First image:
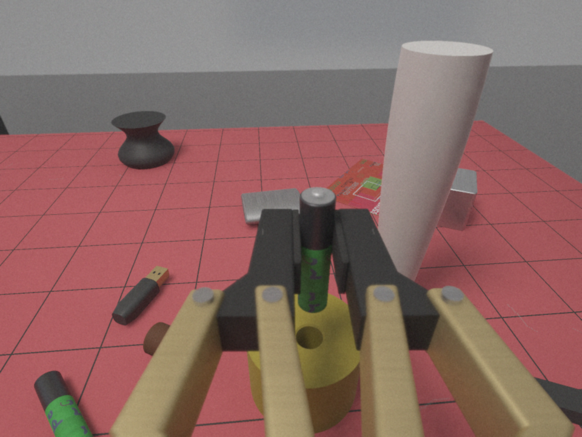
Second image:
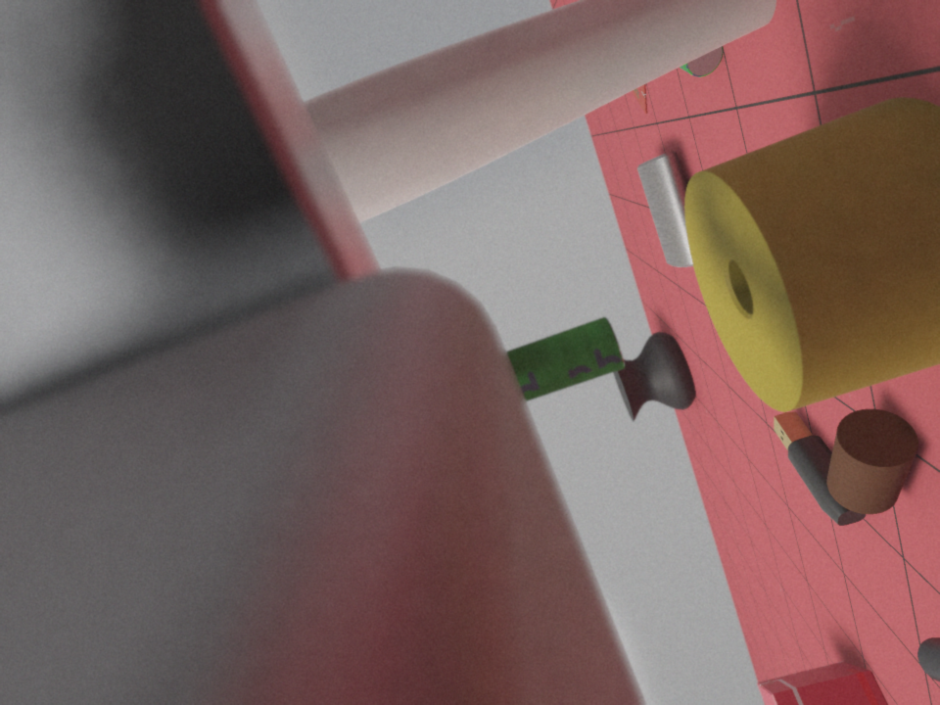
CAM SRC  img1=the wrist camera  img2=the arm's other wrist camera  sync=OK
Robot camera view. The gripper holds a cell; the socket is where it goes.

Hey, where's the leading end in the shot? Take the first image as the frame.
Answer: [312, 302]
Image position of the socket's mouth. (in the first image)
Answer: [309, 336]
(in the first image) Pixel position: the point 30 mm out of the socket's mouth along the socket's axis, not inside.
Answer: [312, 282]
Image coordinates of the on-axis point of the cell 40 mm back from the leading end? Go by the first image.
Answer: [317, 207]
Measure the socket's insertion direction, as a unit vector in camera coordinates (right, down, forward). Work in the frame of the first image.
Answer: [0.00, 0.83, 0.56]
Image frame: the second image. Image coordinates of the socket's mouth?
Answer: [737, 288]
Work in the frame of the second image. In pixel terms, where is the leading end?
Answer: [615, 342]
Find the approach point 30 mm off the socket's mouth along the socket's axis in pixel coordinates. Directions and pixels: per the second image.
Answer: [585, 341]
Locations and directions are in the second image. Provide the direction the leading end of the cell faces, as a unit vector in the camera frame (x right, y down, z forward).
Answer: [0.93, -0.33, -0.15]
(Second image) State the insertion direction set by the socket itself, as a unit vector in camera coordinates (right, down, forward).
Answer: [0.93, -0.33, -0.15]
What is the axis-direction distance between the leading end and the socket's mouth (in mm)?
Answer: 25.0 mm
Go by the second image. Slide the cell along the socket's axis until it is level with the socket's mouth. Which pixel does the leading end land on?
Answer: [748, 296]
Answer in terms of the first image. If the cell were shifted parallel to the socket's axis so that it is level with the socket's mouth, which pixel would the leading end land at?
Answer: [310, 346]
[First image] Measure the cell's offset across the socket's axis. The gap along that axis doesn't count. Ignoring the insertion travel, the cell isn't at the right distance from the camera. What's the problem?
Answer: It's too close to the camera.
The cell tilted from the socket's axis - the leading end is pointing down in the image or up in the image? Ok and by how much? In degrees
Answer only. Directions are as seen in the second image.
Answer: 0.0°
